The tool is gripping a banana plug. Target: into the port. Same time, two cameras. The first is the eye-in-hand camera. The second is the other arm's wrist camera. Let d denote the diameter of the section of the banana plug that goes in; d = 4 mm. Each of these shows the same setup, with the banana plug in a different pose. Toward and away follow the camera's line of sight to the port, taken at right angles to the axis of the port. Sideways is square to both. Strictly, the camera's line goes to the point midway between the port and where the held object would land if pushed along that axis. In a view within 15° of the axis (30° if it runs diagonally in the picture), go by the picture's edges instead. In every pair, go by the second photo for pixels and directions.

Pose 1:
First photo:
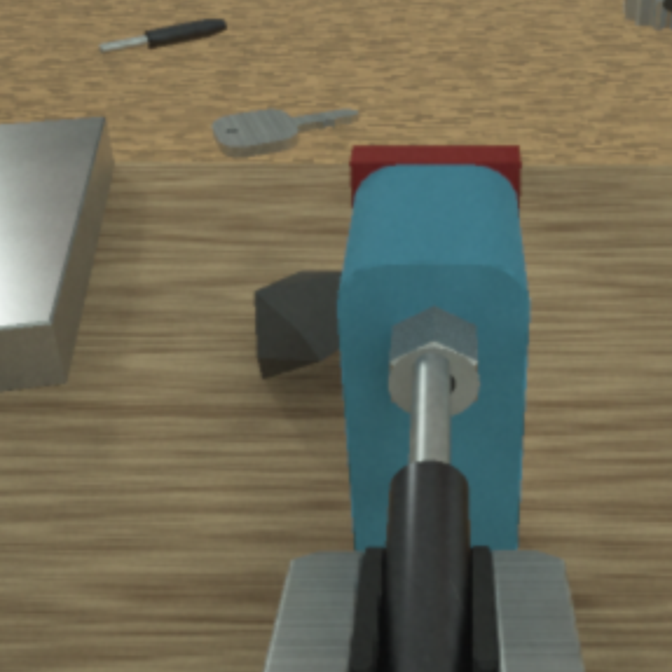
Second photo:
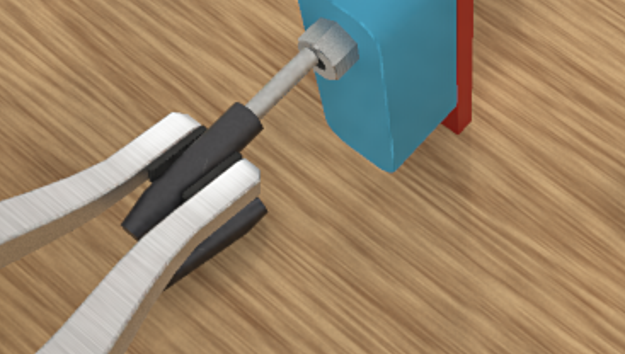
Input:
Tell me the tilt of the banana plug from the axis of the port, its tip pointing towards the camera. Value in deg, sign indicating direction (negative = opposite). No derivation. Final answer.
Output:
0
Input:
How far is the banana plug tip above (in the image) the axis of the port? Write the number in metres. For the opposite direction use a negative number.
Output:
0.0016
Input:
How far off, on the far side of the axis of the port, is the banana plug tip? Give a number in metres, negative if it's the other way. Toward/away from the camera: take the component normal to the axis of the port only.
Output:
-0.0027

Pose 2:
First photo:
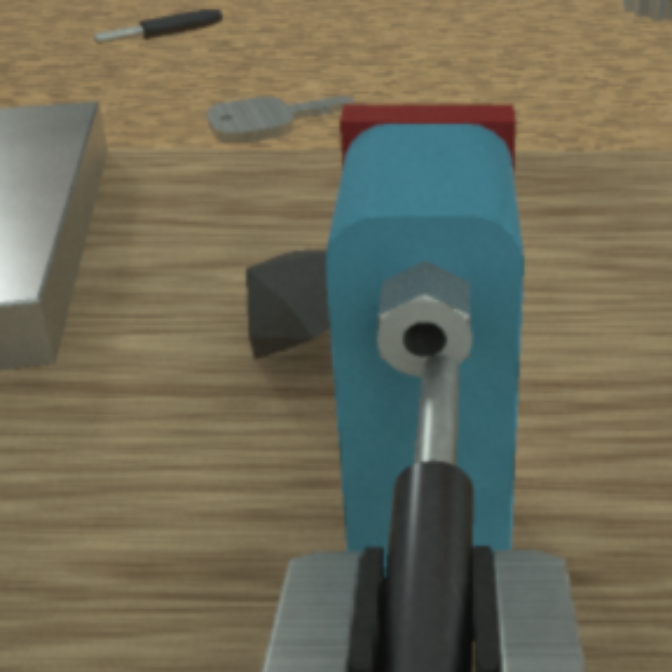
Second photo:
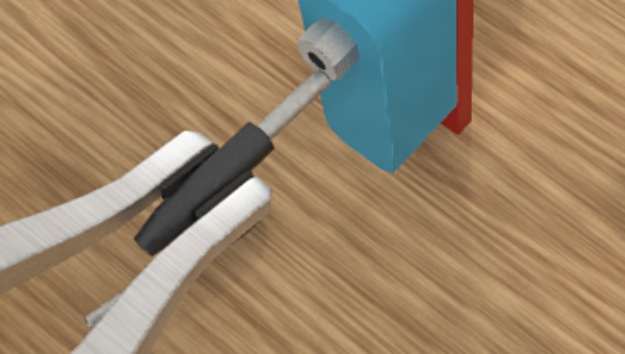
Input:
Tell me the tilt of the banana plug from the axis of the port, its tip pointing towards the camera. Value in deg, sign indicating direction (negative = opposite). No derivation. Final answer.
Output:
1
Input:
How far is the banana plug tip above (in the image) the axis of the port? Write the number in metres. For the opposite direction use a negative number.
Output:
-0.0031
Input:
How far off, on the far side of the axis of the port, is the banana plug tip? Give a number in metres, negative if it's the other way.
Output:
0.0023

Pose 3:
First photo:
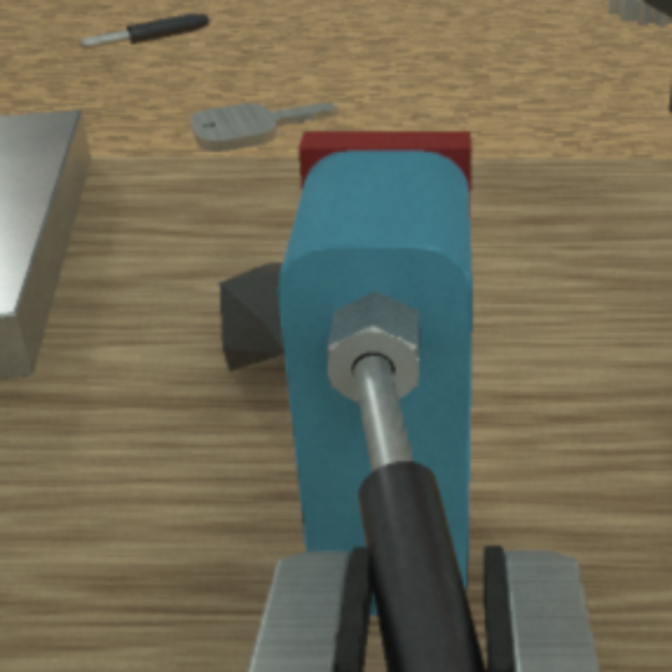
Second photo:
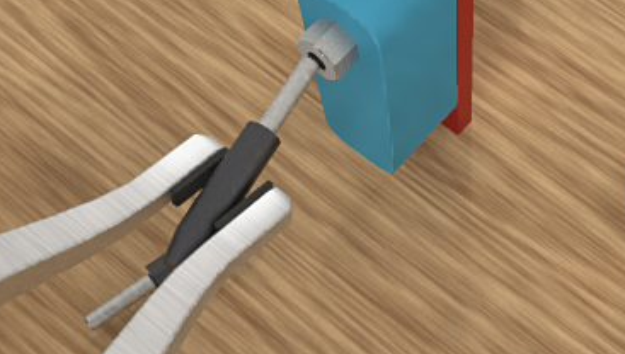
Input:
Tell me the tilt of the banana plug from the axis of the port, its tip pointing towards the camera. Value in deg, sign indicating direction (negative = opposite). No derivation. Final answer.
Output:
-5
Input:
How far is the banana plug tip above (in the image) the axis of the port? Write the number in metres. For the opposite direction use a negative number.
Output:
0.0006
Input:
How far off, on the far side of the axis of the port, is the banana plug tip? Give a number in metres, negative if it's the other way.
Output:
-0.0010

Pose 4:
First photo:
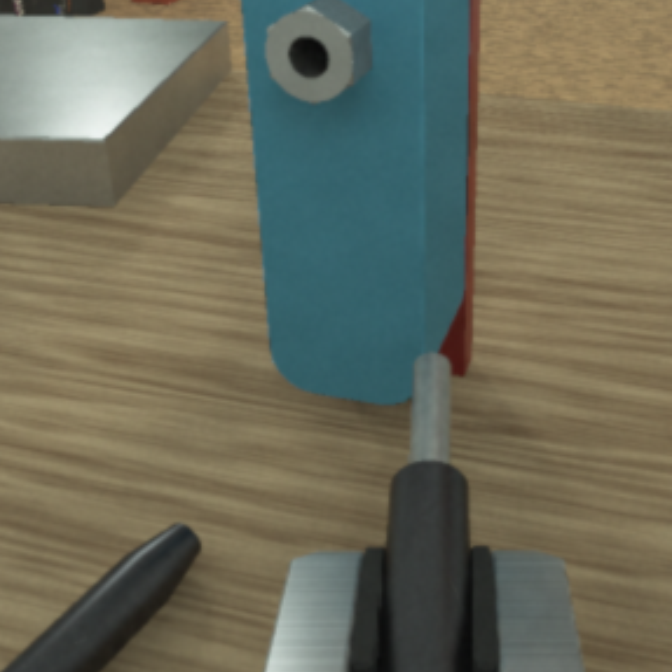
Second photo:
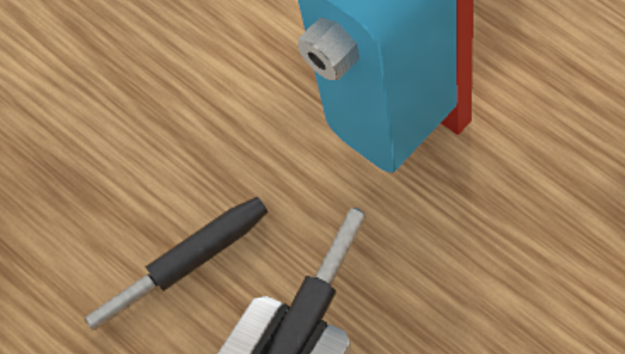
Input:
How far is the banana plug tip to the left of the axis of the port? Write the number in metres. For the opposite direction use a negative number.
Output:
-0.0273
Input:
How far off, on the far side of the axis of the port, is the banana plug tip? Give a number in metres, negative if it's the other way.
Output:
0.0205
